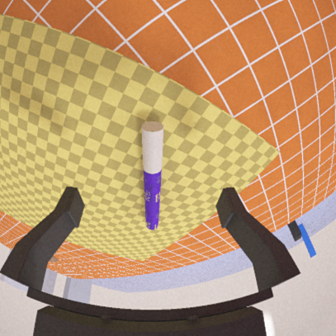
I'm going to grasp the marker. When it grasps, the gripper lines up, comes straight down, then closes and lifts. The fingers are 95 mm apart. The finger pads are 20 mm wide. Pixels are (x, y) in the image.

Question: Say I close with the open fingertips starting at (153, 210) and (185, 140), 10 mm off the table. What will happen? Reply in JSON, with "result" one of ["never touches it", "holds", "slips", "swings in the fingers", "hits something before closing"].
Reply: {"result": "hits something before closing"}
